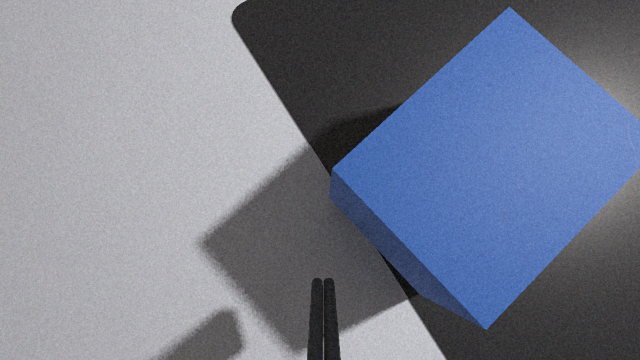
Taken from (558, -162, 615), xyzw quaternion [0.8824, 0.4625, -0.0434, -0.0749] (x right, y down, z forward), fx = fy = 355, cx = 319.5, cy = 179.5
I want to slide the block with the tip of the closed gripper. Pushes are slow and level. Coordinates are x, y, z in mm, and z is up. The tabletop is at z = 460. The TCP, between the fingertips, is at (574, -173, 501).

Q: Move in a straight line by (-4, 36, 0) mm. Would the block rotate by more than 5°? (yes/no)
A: no

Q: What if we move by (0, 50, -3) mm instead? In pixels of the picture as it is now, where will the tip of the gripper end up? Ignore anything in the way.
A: (448, 212)

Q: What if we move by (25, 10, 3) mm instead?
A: (399, 358)

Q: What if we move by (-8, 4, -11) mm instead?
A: (321, 272)
